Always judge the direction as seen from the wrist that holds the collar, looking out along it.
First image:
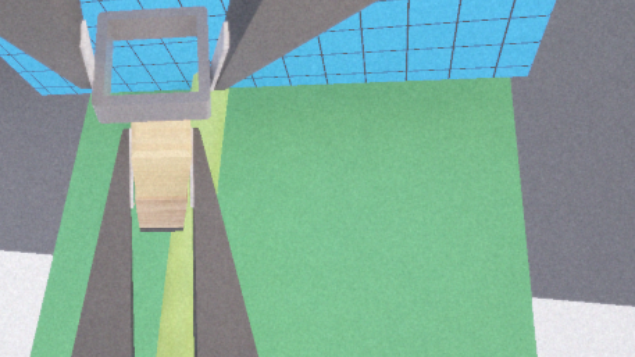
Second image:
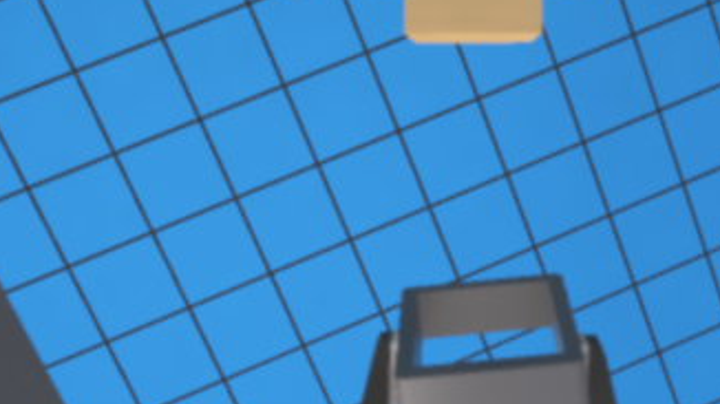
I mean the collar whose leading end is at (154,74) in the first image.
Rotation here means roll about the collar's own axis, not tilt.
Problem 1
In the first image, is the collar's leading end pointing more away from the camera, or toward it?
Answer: Away
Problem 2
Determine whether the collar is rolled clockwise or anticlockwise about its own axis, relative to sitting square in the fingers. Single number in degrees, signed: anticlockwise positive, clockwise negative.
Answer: -1
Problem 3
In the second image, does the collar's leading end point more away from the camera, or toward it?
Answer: Toward
